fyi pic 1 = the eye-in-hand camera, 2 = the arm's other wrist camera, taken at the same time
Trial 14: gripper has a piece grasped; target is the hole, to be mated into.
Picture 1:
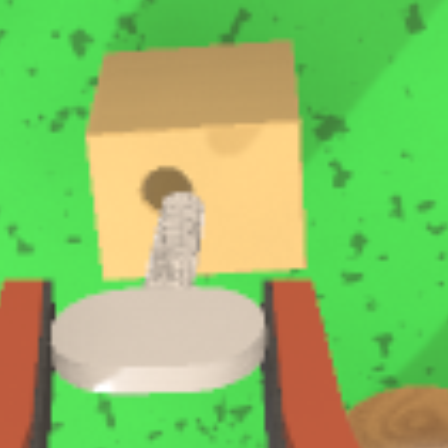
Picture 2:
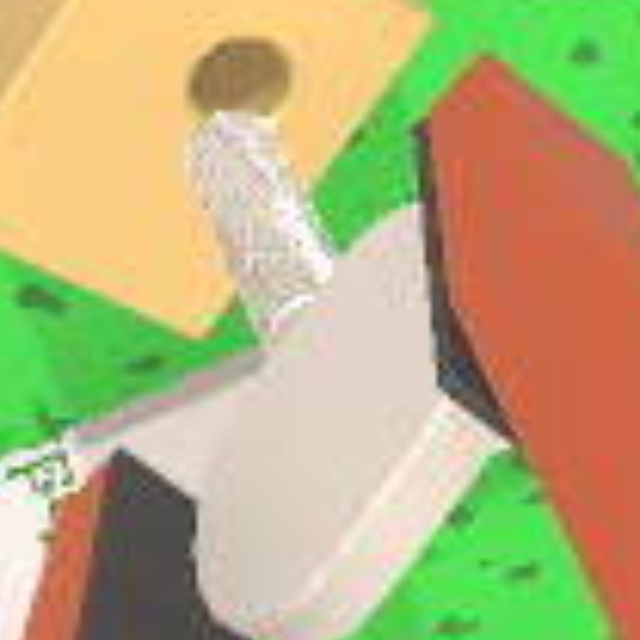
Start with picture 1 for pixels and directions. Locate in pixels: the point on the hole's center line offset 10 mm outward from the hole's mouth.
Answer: (164, 224)
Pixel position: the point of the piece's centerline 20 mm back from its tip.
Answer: (168, 287)
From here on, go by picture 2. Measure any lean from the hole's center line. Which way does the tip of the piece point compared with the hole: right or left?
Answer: Left
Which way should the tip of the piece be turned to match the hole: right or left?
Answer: Right
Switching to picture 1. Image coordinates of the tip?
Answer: (183, 211)
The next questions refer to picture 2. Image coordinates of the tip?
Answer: (231, 150)
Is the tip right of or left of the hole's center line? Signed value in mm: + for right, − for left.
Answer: -2.1
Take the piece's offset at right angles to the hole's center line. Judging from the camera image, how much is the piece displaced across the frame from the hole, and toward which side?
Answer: 2.1 mm toward the left
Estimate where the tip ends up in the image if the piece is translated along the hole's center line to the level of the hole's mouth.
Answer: (216, 111)
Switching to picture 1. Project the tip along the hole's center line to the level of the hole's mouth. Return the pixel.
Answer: (184, 194)
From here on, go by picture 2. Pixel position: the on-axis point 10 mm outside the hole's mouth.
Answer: (272, 162)
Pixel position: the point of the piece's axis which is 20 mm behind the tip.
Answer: (303, 307)
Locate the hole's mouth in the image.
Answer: (242, 87)
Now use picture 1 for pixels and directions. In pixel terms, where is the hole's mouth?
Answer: (167, 191)
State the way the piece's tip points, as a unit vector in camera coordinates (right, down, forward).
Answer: [0.10, -0.50, 0.86]
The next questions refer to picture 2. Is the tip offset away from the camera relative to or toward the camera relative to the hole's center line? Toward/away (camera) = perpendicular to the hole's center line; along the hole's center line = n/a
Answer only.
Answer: away
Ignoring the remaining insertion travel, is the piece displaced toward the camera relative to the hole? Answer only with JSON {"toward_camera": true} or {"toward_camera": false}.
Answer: {"toward_camera": false}
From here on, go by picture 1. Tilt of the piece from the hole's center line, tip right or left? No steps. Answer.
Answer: right
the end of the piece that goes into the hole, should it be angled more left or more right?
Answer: left
